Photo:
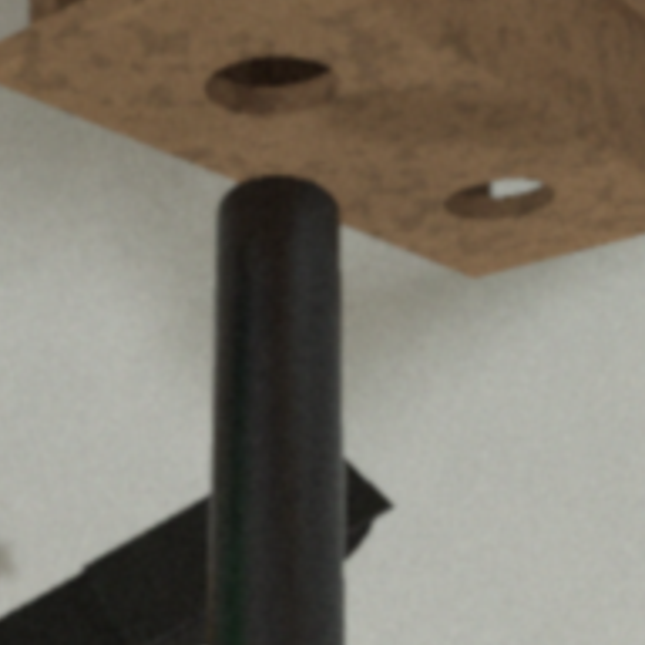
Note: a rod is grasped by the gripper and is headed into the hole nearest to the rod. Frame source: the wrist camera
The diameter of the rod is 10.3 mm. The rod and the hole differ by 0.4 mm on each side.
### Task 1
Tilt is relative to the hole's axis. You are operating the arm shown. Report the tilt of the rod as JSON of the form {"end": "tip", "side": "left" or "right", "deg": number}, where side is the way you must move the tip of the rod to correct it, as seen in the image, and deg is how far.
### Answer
{"end": "tip", "side": "left", "deg": 2}
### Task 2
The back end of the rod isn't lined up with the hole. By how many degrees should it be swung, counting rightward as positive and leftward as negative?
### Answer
+2°
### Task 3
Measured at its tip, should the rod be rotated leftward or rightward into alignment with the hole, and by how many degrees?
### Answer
Leftward, 2°
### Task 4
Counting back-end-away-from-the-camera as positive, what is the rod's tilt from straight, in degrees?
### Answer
-20 degrees
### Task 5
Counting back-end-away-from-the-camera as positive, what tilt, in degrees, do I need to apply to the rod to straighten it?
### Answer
20 degrees
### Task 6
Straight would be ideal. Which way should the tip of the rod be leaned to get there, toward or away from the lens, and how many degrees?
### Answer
Toward the lens, 20°
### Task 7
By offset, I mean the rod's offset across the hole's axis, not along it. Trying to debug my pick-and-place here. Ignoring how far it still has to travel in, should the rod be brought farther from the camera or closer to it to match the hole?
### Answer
Closer
